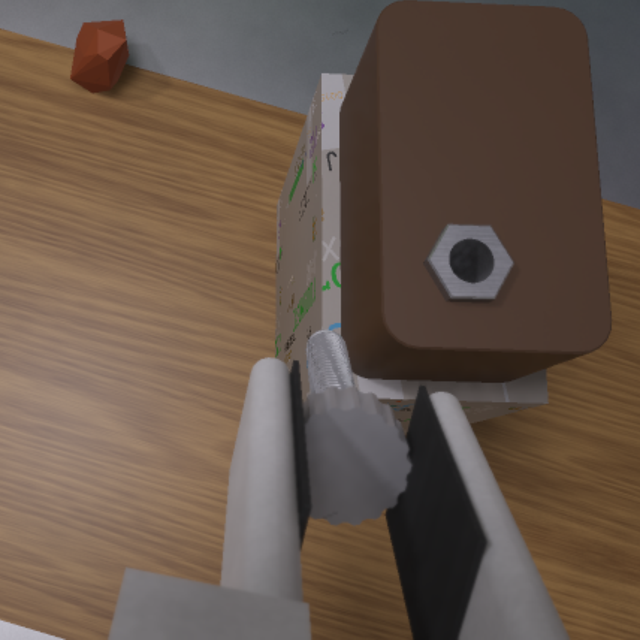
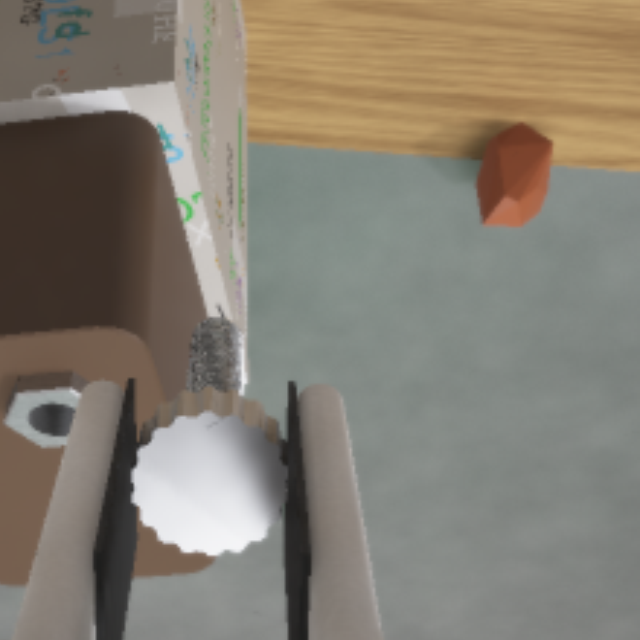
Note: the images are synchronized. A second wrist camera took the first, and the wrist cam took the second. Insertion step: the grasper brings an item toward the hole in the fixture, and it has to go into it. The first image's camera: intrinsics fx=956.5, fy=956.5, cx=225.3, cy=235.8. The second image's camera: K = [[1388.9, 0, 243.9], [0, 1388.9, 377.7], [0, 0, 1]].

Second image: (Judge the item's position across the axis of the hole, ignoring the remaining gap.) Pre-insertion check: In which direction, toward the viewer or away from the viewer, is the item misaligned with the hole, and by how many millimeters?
Toward the viewer, 26 mm
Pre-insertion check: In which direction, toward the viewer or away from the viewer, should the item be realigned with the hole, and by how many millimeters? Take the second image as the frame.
Away from the viewer, 26 mm
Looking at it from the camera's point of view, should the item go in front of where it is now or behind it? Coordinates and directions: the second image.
behind
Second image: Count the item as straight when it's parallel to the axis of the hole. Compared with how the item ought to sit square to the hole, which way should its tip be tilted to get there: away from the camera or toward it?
Toward it
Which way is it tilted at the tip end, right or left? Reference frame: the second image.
right
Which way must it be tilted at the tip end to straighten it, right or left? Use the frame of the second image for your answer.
left
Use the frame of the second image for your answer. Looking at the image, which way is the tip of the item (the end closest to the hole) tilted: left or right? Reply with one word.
right
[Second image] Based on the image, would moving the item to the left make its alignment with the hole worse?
No
